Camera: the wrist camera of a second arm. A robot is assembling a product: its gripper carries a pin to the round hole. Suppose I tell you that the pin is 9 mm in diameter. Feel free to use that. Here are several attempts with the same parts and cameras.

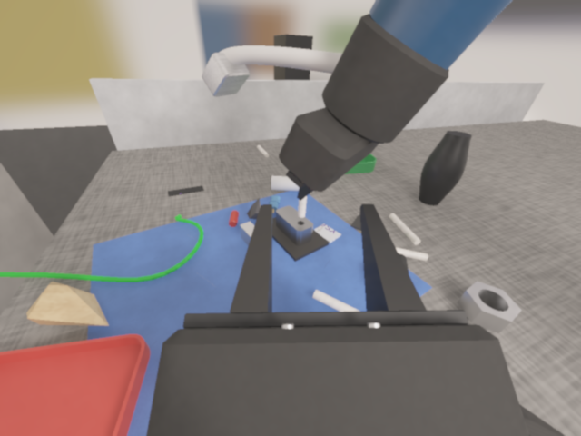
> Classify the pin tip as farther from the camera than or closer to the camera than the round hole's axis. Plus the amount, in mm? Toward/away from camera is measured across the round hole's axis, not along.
0 mm

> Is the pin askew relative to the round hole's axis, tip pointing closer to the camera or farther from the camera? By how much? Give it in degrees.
0°

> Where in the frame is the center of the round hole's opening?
(300, 223)

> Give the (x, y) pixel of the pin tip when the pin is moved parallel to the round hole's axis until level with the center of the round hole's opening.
(300, 223)

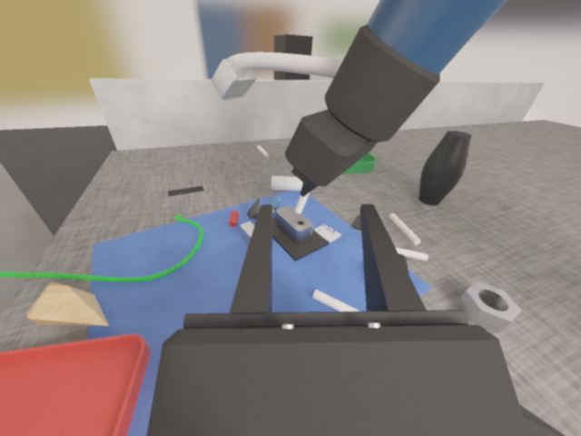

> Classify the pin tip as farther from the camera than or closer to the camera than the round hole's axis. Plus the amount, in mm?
farther, 13 mm

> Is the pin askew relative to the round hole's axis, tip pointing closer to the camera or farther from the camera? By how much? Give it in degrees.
closer, 4°

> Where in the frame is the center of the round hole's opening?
(300, 223)

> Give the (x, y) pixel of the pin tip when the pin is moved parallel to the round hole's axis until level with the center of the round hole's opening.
(297, 216)

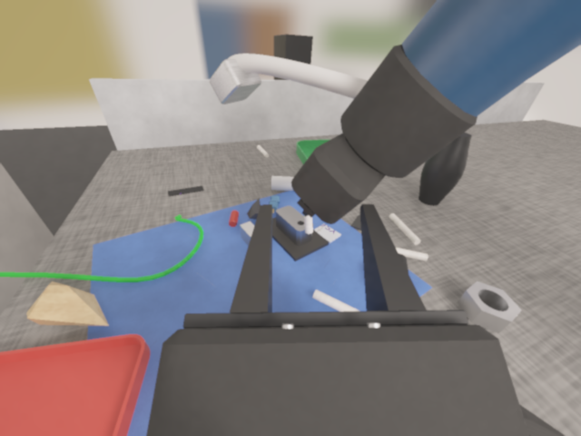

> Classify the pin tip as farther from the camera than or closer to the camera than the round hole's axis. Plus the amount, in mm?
closer, 17 mm

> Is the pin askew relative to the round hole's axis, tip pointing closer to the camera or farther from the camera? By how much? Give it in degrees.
closer, 7°

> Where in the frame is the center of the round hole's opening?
(300, 223)

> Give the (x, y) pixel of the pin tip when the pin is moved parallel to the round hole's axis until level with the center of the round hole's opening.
(308, 232)

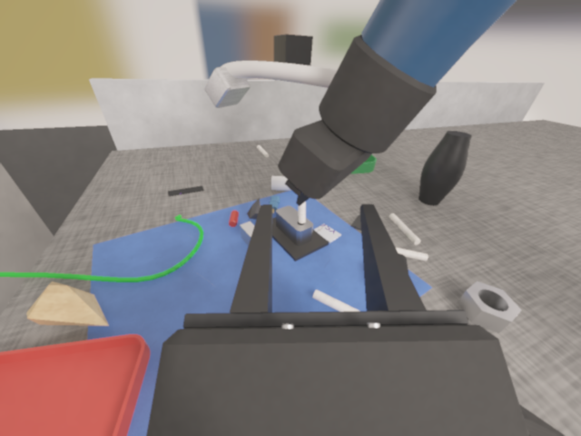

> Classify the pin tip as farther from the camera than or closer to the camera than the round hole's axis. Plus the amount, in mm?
farther, 2 mm

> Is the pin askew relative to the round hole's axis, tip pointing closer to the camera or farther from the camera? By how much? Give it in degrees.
closer, 7°

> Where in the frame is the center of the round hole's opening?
(300, 223)

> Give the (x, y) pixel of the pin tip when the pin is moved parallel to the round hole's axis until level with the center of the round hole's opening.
(302, 222)

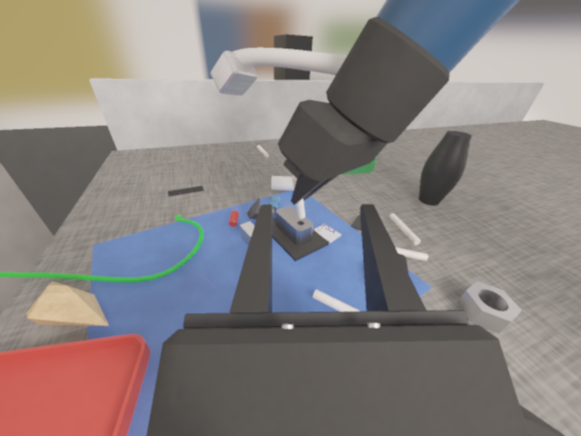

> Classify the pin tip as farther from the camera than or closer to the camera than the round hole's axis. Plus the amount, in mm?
closer, 2 mm

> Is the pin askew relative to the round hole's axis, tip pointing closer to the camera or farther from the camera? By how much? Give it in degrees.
farther, 15°

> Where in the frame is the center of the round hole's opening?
(300, 223)

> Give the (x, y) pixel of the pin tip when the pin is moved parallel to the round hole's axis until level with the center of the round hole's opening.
(300, 223)

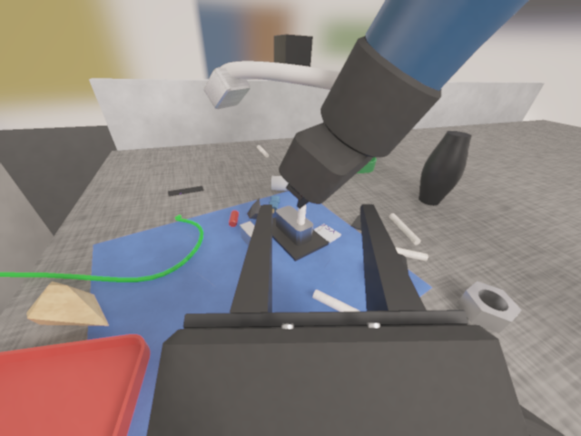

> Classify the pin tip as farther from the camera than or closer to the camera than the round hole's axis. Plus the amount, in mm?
0 mm

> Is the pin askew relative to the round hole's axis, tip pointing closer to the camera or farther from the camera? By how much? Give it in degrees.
0°

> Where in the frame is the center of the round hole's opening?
(300, 223)

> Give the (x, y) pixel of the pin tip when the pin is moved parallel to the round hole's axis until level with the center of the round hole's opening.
(300, 223)

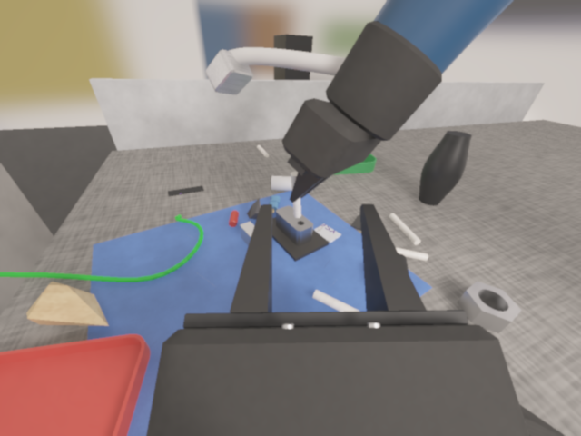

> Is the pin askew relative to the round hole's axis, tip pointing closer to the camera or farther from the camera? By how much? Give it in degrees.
farther, 10°

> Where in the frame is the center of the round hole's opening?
(300, 223)

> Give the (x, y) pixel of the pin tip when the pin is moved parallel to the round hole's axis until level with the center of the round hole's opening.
(297, 222)

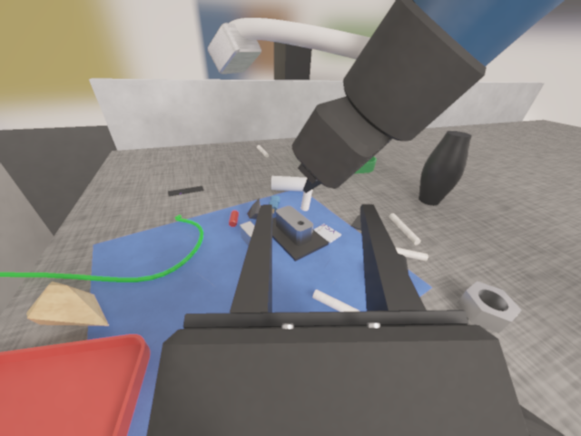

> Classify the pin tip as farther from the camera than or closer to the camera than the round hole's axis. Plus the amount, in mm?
closer, 3 mm

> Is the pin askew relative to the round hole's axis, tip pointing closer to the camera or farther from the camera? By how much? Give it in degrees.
farther, 3°

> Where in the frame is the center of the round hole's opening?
(300, 223)

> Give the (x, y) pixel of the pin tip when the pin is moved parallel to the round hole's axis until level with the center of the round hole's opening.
(303, 224)
